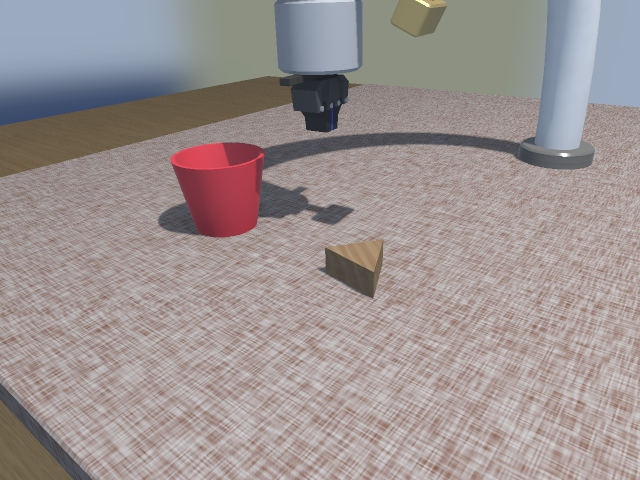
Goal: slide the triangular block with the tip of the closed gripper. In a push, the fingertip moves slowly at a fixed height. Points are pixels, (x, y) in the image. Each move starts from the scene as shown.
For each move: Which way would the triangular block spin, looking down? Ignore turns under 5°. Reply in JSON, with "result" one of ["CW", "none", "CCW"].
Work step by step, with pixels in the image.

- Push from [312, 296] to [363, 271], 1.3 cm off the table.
Center of mass: [360, 265]
Looking along the push, its line passes 1.0 cm right of the center of mass.
Pushing on the right turns it counterclockwise.
Answer: {"result": "CCW"}

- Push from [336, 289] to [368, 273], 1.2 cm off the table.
Center of mass: [360, 265]
Looking along the push, its line passes 1.5 cm right of the center of mass.
Pushing on the right turns it counterclockwise.
Answer: {"result": "CCW"}

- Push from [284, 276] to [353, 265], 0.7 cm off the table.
Center of mass: [360, 265]
Looking along the push, its line passes 0.8 cm left of the center of mass.
Pushing on the left turns it clockwise.
Answer: {"result": "CW"}
